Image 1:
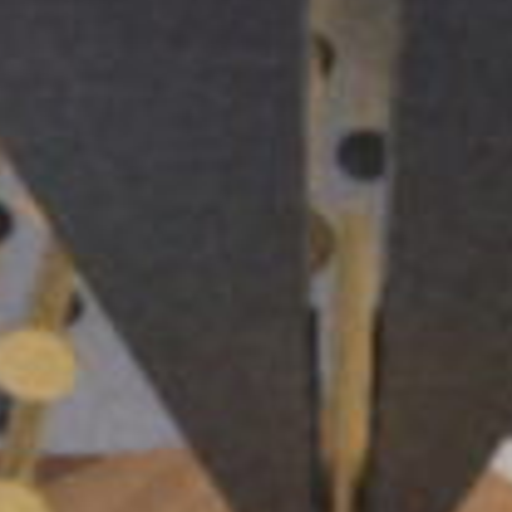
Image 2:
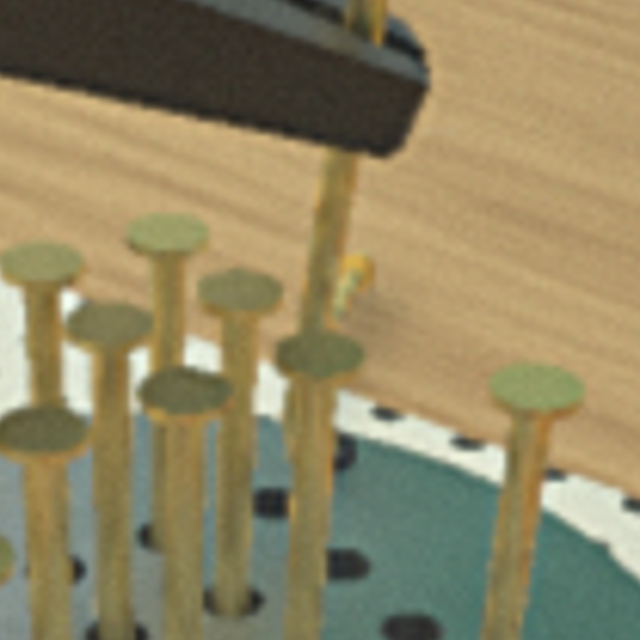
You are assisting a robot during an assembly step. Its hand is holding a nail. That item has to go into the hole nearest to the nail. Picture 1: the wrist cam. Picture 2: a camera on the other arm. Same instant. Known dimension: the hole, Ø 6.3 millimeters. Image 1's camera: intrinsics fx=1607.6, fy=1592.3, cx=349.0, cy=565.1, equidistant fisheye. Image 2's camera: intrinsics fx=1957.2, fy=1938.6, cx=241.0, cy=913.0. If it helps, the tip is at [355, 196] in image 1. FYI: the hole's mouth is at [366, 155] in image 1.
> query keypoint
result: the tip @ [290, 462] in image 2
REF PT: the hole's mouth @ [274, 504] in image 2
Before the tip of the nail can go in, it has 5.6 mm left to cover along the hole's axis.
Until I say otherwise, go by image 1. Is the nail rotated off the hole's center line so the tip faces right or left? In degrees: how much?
1° right

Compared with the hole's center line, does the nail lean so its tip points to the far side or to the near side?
near side

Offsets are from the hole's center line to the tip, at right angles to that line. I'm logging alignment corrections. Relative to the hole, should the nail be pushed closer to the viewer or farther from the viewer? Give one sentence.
It should be pushed closer to the viewer.

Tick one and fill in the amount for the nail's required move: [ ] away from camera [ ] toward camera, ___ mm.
Toward camera, 1 mm

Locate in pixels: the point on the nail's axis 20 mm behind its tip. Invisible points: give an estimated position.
[349, 334]

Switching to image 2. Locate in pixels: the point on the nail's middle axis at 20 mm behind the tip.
[320, 280]

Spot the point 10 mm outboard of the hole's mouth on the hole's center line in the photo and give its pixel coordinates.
[278, 418]

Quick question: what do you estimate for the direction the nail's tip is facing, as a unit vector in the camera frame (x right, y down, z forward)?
[-0.13, 0.70, 0.71]

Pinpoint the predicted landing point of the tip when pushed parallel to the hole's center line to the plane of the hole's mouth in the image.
[287, 509]

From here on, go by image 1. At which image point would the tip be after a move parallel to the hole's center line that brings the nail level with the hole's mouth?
[355, 166]
